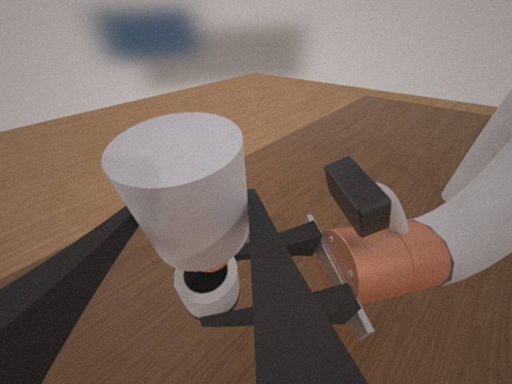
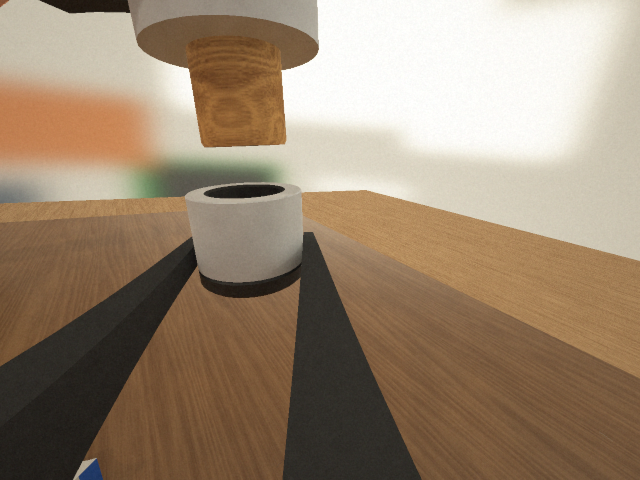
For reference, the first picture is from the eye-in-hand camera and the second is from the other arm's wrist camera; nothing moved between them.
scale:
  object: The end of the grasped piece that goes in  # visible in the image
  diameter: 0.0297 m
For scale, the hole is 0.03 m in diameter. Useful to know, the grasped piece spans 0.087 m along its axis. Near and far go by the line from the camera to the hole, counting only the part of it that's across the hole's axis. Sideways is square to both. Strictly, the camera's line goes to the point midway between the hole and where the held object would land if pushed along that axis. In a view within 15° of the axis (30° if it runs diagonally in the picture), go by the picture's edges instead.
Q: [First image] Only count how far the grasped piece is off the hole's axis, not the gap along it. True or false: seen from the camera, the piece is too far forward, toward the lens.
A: False

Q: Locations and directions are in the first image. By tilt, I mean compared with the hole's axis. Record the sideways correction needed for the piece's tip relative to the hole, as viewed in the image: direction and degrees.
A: Left, 2°

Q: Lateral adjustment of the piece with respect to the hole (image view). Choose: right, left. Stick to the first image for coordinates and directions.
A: Left
